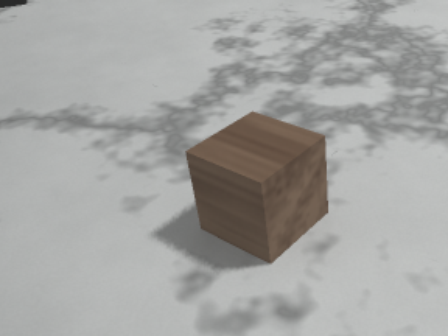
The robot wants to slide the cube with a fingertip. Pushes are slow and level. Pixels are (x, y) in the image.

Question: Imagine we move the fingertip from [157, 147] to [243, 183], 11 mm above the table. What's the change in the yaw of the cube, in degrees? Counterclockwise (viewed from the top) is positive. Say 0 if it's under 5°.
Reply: 0

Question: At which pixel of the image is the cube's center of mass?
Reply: [261, 183]

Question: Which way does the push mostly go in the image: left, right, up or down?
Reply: right
